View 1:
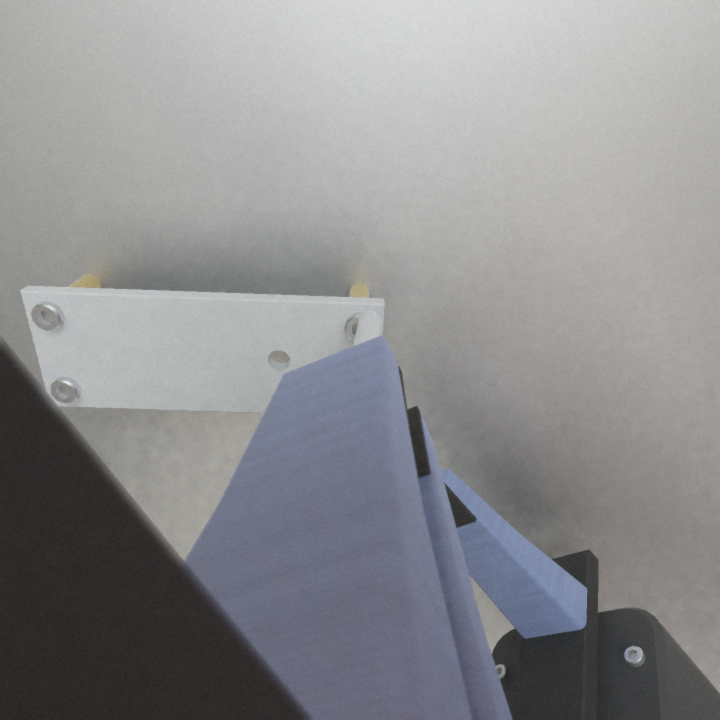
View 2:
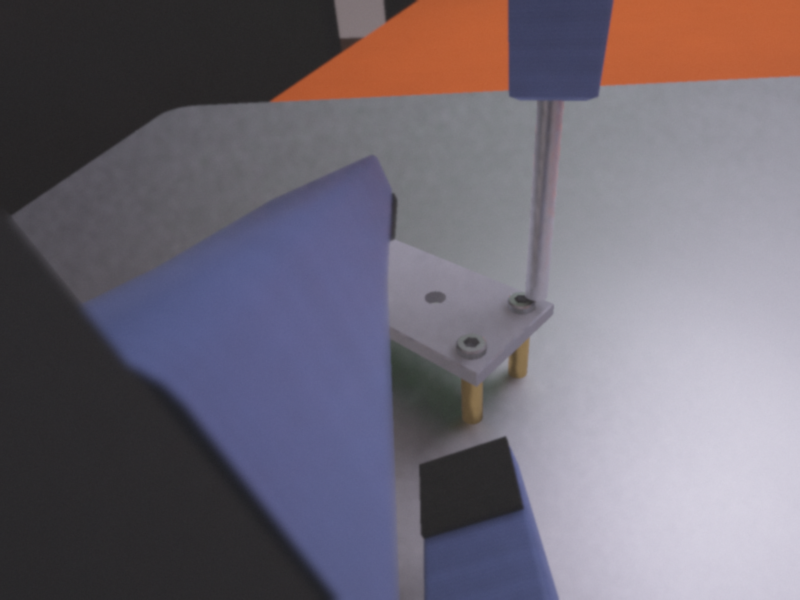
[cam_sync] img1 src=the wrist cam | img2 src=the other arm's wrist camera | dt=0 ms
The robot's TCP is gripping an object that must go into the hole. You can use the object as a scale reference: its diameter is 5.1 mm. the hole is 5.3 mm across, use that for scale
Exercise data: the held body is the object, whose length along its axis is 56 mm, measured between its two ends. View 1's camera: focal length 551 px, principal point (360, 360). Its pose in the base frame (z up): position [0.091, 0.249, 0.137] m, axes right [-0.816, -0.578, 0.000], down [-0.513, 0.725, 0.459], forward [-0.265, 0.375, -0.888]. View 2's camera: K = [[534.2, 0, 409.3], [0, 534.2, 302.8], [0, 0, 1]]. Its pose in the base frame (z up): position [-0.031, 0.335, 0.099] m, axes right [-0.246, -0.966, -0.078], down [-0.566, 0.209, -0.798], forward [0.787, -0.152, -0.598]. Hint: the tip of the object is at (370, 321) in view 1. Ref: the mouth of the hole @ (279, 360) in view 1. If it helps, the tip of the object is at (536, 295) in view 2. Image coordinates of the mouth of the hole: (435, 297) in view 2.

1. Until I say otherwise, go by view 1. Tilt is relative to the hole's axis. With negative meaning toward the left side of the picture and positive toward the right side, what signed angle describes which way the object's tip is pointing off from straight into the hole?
+4°
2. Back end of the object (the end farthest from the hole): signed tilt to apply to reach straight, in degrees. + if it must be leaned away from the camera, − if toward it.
6°
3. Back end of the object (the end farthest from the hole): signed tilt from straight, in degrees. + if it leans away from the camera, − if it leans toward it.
-6°
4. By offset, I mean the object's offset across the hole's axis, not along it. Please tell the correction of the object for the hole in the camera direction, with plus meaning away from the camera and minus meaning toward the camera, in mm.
+14.2 mm
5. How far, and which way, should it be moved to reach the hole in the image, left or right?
19.4 mm left
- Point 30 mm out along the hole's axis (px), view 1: (258, 434)
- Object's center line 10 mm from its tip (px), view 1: (368, 335)
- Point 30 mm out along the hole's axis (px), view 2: (428, 183)
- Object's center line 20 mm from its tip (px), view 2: (542, 213)
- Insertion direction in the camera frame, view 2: [0.08, 0.80, 0.60]
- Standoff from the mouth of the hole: 0.0027 m
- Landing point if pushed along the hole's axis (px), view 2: (535, 304)
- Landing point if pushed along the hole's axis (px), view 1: (369, 316)
